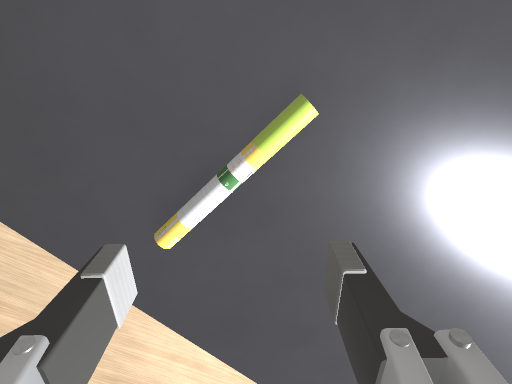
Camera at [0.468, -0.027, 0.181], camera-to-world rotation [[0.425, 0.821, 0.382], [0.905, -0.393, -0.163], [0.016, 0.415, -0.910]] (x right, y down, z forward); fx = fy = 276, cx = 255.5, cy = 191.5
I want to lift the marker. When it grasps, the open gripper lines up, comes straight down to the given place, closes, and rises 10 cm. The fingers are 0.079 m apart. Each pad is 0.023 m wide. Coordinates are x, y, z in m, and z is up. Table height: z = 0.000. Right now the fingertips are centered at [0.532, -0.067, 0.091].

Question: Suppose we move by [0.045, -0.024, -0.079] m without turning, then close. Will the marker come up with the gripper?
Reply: No.

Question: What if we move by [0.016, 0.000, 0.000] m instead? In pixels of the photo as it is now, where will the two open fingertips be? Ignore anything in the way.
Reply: [154, 295] and [337, 292]

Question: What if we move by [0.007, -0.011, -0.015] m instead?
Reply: [134, 266] and [300, 263]

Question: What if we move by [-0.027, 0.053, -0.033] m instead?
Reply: [224, 136] and [399, 134]

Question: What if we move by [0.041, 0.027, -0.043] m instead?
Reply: [240, 254] and [372, 252]

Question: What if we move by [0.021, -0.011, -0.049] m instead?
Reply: [169, 246] and [300, 244]

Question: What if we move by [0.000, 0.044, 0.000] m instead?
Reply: [229, 229] and [434, 226]

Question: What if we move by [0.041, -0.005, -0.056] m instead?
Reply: [197, 260] and [318, 258]

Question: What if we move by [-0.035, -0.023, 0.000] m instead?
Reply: [25, 224] and [236, 221]
